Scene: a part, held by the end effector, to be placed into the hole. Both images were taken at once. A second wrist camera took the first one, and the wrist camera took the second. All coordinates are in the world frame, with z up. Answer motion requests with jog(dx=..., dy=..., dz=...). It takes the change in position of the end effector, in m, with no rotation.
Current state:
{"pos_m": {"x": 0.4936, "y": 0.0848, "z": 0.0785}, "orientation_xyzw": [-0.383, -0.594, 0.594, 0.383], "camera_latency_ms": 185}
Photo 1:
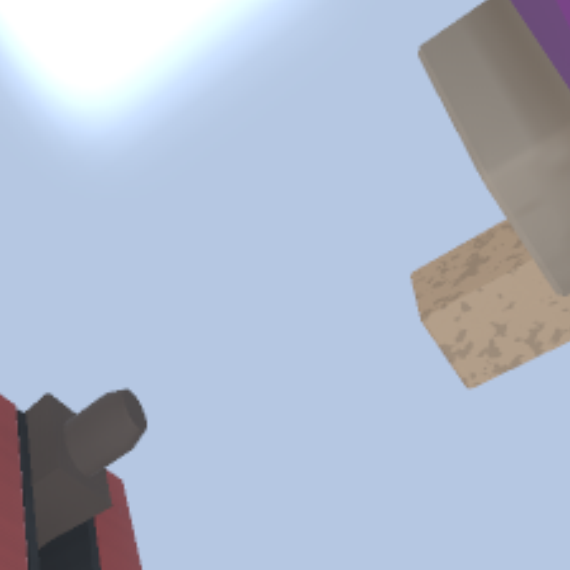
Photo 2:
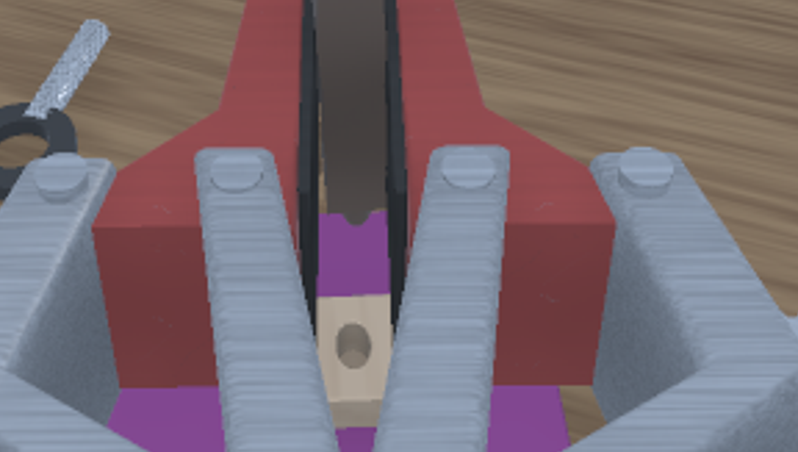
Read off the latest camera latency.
185 ms
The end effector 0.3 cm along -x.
jog(dx=-0.0030, dy=0.0000, dz=0.0000)
